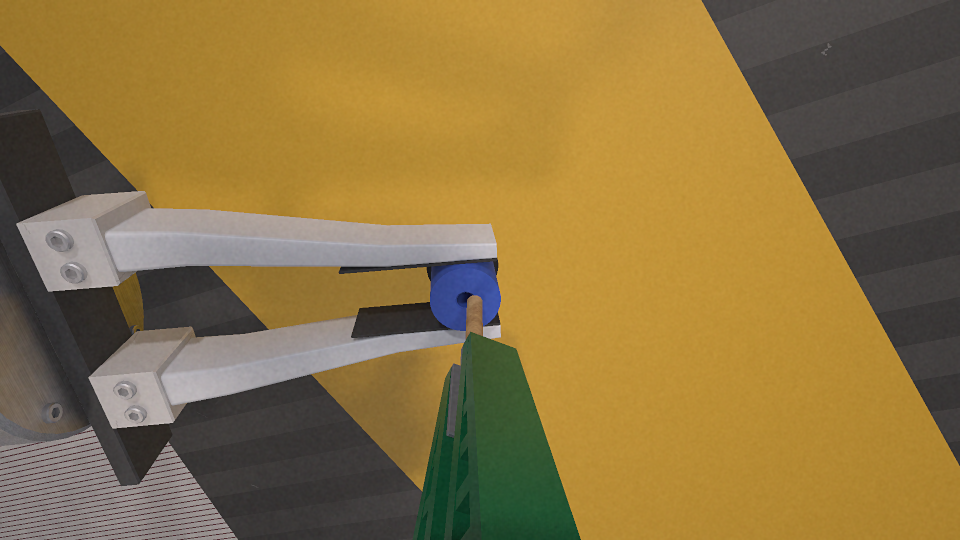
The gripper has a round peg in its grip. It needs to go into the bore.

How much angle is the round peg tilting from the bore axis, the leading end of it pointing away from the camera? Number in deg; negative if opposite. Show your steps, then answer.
If it were straight, the round peg would be seen about 28° from end-on
It's seen about 32° from end-on
Its back end leans 32 - 28 = 4° away from the camera, so its leading end points towards the camera
Answer: -4
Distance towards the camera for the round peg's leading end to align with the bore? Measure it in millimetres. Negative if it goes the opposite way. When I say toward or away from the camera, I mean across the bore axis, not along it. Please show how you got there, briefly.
Leading end at (474, 301), bore at (465, 300)
Gap along the axis ≈ 0.3 mm
Pushed straight in, it lands at (474, 301)
Its miss has a component of 1.8 px away from the camera
Scale that way ≈ 3.43 px/mm
Offset = 1.8 / 3.43 = 0.5 mm
Answer: +0.5
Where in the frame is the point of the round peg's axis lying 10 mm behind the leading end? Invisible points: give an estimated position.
(474, 324)
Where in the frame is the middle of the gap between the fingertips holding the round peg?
(479, 363)
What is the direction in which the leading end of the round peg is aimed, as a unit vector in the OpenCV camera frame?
[0.00, -0.48, 0.88]
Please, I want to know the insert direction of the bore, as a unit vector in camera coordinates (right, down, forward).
[-0.07, -0.41, 0.91]
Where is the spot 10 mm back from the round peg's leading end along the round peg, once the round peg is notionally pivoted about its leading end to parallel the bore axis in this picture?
(477, 321)
